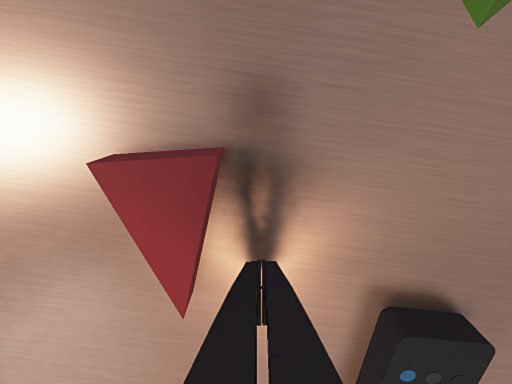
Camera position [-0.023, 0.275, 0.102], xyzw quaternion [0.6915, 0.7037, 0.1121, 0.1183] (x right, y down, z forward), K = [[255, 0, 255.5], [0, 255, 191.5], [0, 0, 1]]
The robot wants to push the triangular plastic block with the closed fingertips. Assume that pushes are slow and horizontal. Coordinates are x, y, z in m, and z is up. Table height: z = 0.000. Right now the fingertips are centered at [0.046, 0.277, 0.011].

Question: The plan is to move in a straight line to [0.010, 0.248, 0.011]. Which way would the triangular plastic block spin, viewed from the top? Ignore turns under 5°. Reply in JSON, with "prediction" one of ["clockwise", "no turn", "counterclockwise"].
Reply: {"prediction": "counterclockwise"}

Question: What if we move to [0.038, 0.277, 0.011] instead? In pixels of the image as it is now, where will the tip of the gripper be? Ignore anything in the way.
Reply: [261, 259]

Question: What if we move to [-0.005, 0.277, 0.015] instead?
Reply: [264, 160]
